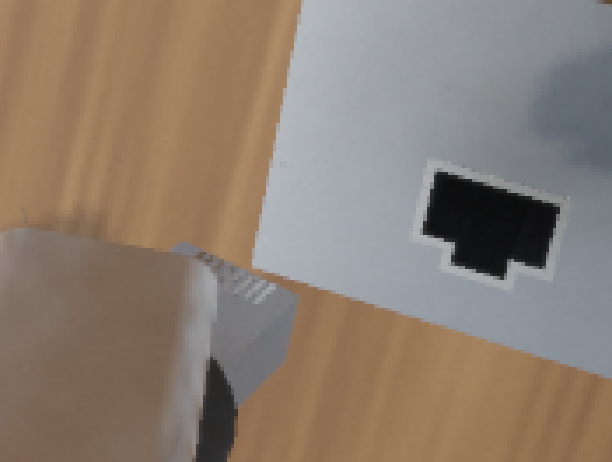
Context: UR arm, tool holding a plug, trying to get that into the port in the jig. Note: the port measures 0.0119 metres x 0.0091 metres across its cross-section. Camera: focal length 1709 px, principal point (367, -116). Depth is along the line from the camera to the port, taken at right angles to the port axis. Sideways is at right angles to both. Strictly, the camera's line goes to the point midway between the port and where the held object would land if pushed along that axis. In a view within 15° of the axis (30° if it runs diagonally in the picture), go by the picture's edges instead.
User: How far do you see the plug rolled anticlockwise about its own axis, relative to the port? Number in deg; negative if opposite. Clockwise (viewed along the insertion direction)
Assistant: -2
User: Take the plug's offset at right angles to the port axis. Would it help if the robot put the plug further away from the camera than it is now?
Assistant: No
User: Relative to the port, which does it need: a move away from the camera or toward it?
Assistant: toward
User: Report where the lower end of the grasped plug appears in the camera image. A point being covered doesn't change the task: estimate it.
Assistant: (234, 299)
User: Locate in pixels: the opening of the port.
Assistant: (489, 219)
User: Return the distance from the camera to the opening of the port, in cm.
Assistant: 16.2 cm
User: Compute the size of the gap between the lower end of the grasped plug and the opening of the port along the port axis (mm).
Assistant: 19 mm
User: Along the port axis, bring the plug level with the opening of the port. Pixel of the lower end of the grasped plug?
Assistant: (297, 202)
